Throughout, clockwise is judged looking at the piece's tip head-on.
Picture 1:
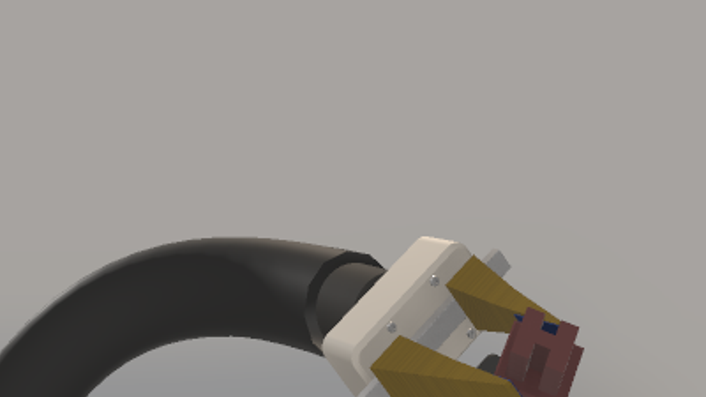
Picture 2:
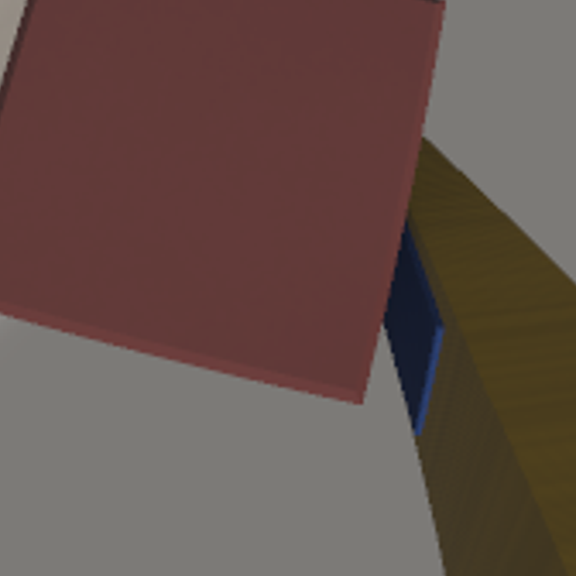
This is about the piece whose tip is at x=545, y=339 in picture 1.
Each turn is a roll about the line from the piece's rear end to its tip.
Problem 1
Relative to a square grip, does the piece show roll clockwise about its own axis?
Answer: no
